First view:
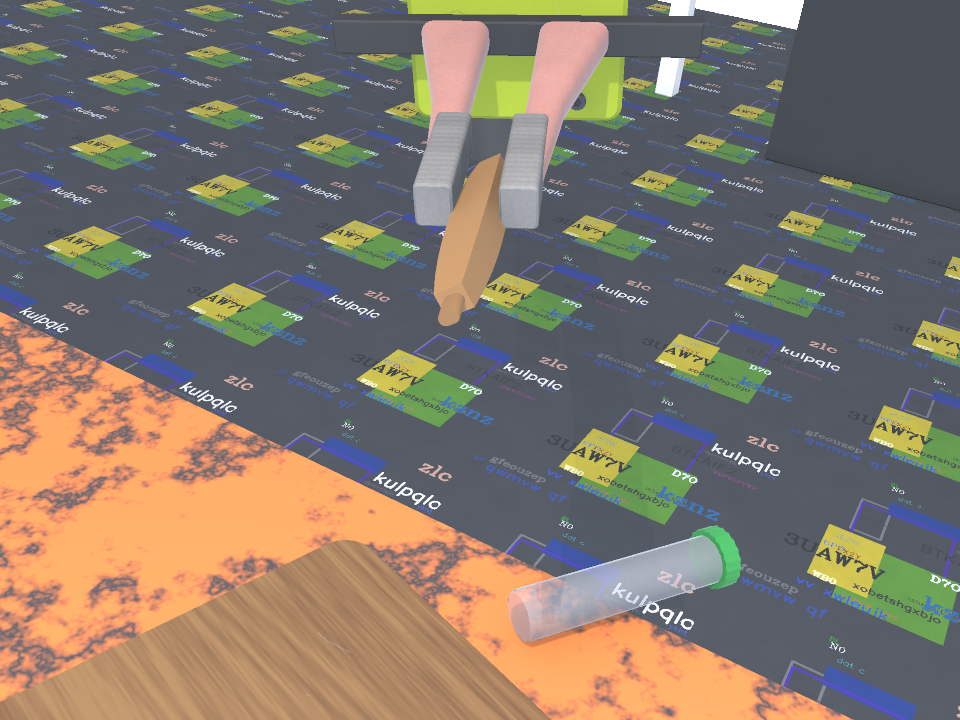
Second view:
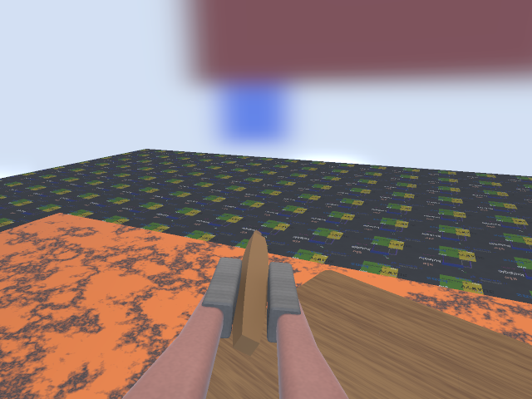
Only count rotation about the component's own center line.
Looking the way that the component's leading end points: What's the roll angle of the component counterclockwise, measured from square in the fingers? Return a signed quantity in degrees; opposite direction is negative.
-25
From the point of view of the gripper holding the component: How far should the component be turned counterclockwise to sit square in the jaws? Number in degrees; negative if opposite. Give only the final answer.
+25
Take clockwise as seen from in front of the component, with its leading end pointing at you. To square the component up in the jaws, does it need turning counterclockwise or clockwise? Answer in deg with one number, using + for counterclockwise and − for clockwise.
-25
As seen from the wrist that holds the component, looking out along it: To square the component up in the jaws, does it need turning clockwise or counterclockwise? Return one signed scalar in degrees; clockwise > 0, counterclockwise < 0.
-25
